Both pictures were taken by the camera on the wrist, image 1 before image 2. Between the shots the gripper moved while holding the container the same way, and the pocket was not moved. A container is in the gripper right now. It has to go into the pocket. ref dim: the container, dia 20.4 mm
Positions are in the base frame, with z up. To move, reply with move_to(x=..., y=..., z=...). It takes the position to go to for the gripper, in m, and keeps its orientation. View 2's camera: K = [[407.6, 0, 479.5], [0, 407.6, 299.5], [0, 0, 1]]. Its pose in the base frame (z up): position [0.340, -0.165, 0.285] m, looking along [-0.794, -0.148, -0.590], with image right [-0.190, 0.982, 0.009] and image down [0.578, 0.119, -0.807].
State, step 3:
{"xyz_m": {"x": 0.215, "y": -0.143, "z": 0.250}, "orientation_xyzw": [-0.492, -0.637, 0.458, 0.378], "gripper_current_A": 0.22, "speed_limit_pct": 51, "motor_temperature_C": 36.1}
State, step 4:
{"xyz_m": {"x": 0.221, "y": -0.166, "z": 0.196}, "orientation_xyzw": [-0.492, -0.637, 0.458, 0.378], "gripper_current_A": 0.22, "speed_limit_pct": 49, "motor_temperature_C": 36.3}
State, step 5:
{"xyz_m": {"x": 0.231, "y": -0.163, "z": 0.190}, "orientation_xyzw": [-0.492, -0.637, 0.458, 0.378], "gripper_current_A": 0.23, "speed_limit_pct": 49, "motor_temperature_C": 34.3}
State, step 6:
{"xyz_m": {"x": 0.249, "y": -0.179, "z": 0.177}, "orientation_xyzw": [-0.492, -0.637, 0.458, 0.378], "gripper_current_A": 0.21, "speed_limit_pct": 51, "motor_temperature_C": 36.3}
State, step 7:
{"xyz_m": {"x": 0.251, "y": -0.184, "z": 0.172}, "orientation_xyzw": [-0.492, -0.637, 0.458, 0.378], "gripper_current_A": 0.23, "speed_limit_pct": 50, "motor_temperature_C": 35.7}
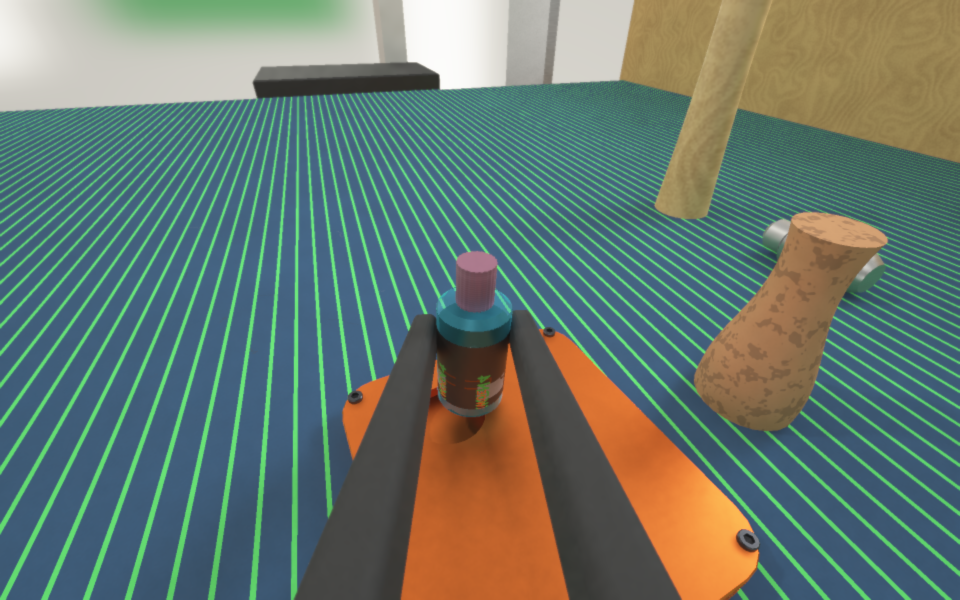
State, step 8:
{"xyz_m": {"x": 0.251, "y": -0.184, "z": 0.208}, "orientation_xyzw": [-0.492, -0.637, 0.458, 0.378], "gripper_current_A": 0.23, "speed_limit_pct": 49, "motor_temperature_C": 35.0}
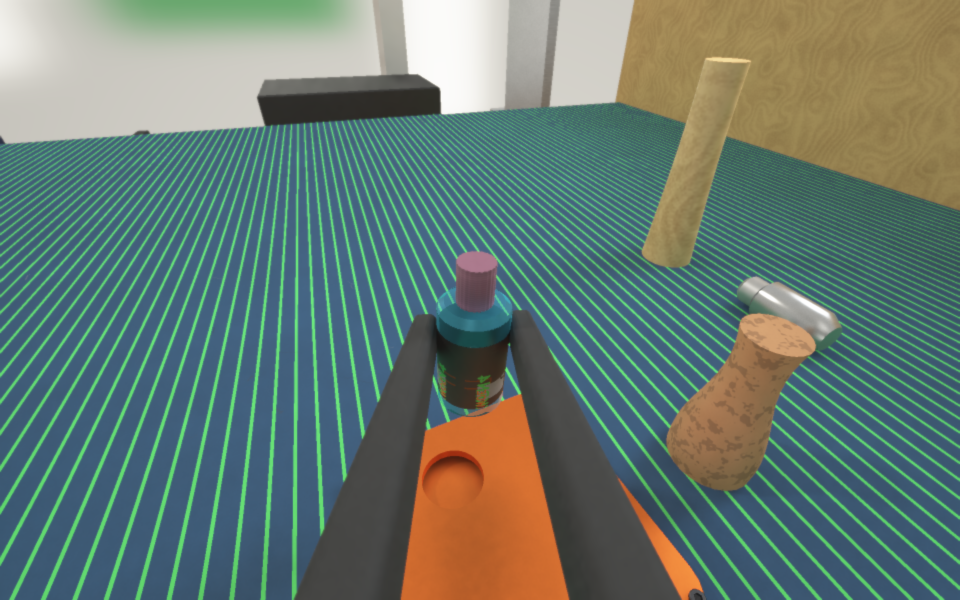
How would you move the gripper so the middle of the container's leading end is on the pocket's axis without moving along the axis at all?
move_to(x=0.257, y=-0.189, z=0.208)
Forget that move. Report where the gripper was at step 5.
{"x": 0.231, "y": -0.163, "z": 0.190}
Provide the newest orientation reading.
[-0.492, -0.637, 0.458, 0.378]
